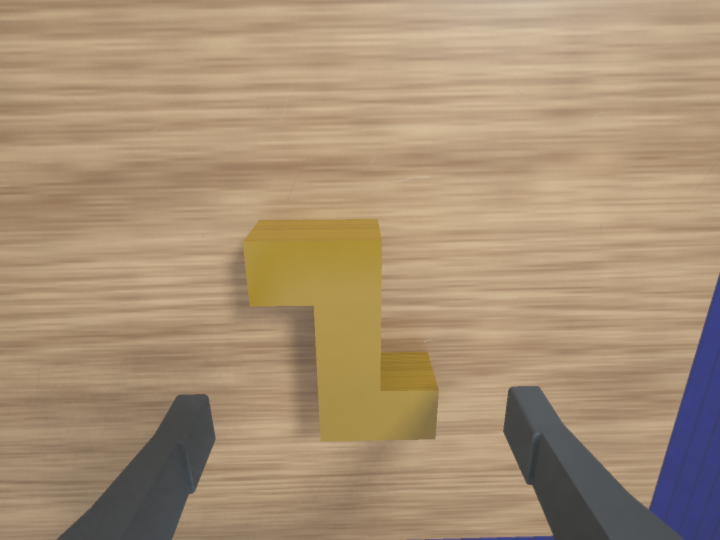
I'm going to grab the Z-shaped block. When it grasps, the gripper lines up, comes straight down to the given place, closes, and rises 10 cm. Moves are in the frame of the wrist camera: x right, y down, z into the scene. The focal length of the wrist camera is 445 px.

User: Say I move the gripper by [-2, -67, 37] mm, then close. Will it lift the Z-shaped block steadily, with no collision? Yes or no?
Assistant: Yes

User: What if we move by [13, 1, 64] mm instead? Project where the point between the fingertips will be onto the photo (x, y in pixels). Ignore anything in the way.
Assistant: [386, 375]

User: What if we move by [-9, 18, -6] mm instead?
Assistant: [332, 473]

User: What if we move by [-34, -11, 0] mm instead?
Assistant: [265, 384]
